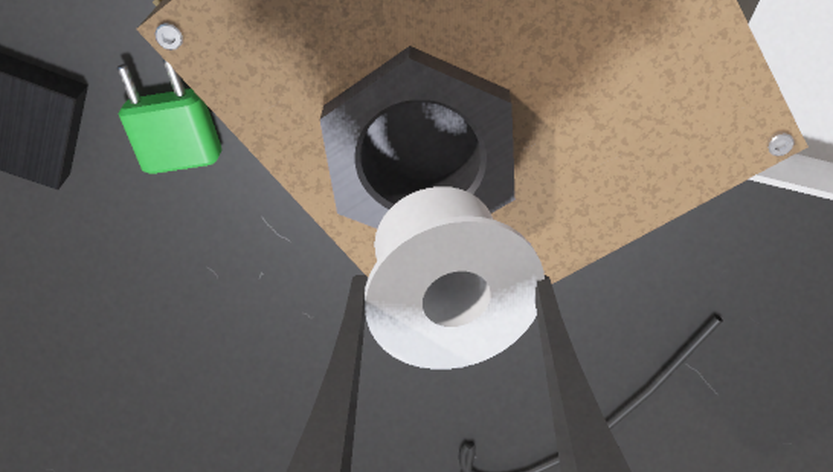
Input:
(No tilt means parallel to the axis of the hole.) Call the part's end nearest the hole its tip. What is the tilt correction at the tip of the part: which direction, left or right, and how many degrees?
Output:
Right, 11°

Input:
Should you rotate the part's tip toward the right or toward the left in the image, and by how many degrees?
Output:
Toward the right, 11°

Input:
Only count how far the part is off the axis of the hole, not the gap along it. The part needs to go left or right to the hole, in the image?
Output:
Left

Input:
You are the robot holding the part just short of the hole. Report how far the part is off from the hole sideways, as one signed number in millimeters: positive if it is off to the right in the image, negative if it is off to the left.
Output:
+4 mm

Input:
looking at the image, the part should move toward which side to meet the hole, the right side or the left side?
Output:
the left side

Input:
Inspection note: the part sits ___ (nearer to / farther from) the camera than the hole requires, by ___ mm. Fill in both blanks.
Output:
Farther from, 11 mm

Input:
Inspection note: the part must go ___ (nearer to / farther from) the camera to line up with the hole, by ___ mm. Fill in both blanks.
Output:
Nearer to, 11 mm

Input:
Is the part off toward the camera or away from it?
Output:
away
